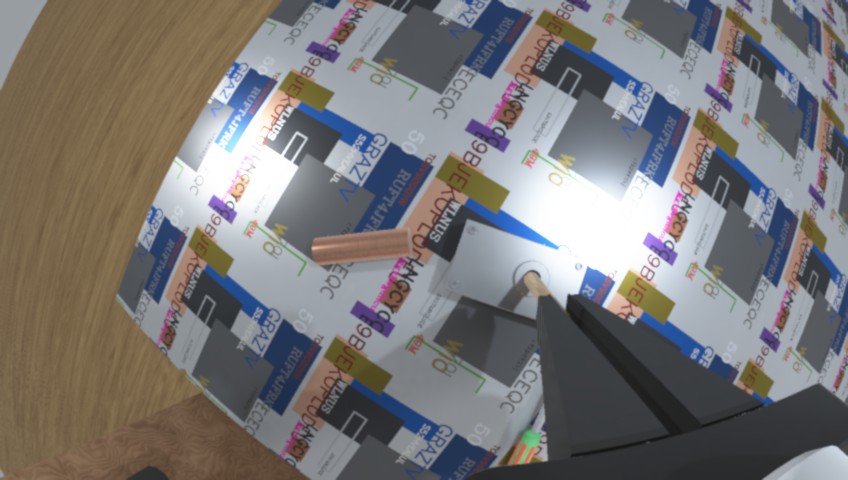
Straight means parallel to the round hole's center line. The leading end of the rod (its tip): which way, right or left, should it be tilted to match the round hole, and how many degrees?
Right, 5.6°

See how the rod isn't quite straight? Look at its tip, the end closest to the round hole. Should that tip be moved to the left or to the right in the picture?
Right

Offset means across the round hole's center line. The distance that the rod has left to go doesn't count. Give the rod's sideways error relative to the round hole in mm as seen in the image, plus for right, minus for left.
-1.3 mm

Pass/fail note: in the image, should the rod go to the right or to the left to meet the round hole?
To the right

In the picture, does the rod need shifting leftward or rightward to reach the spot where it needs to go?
It needs shifting rightward.

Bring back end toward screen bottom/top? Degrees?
Toward screen top, 17.9°

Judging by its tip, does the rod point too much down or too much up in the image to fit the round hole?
up
